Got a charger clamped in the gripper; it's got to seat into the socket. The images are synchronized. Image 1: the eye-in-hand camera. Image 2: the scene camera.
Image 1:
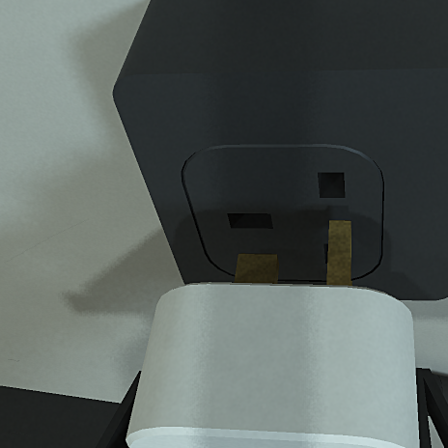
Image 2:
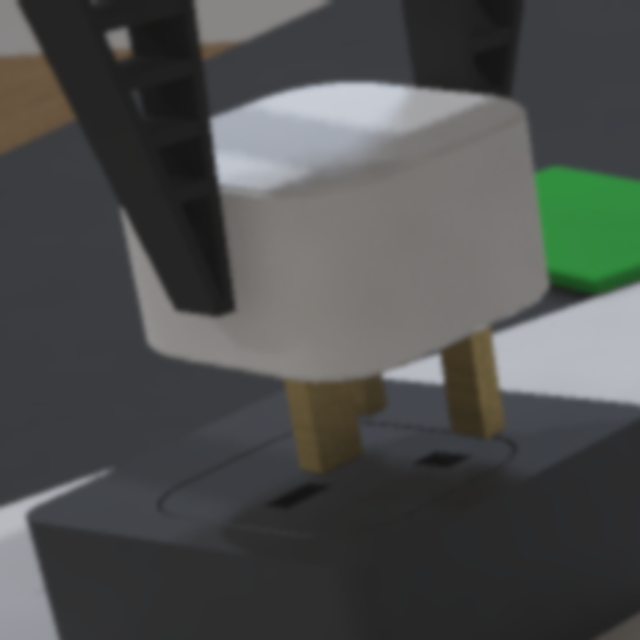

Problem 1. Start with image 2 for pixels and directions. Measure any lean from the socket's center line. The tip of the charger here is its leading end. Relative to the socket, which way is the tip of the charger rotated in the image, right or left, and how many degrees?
Left, 2.3 degrees
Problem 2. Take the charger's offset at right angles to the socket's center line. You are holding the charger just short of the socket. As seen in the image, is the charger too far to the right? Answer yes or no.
Yes
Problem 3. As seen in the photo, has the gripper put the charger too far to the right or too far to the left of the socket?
It has put it too far to the right.
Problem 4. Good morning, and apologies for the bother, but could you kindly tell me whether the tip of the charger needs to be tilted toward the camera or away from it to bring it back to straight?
Toward
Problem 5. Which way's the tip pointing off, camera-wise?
Away from the camera.
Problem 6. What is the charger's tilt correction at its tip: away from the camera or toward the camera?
The tip needs 2.4° toward the camera.
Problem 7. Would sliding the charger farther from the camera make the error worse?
No
